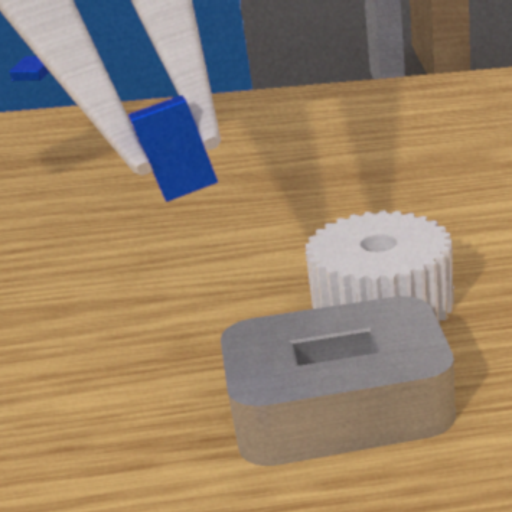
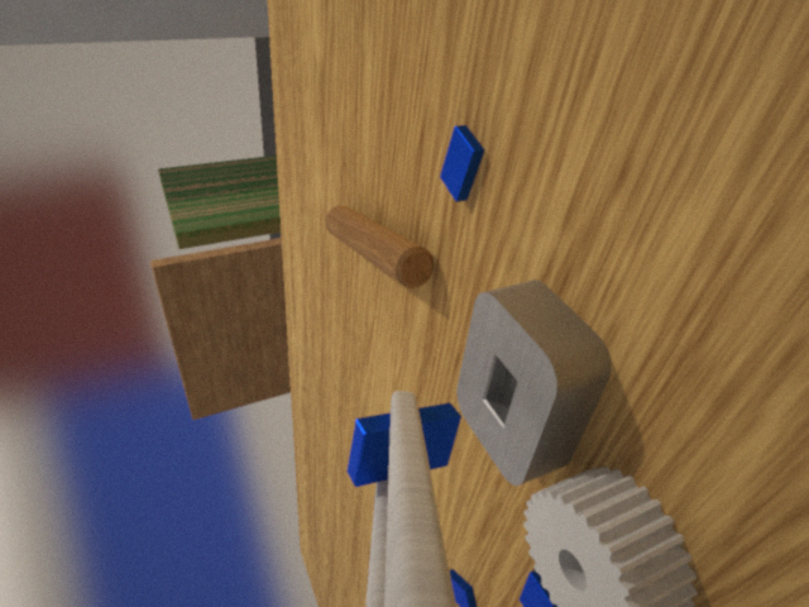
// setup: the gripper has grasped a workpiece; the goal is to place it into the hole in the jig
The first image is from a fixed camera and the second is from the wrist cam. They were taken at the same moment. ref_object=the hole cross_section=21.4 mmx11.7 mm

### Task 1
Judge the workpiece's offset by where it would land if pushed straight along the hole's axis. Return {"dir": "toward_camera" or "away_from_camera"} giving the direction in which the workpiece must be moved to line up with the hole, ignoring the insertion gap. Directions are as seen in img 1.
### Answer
{"dir": "toward_camera"}
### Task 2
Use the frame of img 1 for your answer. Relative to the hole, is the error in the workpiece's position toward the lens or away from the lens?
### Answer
Away from the lens
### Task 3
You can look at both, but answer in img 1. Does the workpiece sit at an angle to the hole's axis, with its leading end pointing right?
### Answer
yes
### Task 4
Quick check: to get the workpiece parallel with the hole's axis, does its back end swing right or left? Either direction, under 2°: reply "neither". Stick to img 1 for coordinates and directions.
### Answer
right
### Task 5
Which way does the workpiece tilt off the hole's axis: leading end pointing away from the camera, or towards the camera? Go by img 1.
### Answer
away
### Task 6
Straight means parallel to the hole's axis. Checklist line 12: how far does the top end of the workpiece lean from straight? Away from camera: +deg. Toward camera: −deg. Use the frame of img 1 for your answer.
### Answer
-2°
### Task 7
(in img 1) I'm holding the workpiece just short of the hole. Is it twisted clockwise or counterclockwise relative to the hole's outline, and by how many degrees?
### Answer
Counterclockwise, 9 degrees.
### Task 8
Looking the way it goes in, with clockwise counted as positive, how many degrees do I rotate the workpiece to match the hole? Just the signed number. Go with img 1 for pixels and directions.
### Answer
+9
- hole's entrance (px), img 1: [334, 346]
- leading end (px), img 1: [190, 189]
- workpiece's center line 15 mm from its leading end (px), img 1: [169, 138]
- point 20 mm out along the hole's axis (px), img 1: [326, 282]
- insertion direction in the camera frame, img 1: [0.02, 0.81, 0.58]
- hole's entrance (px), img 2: [499, 391]
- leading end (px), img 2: [450, 434]
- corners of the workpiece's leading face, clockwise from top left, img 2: [451, 402], [462, 415], [448, 465], [438, 451]
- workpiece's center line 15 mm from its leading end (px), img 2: [391, 446]
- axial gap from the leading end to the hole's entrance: 38.1 mm
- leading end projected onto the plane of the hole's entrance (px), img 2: [579, 388]
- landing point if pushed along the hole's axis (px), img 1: [214, 313]
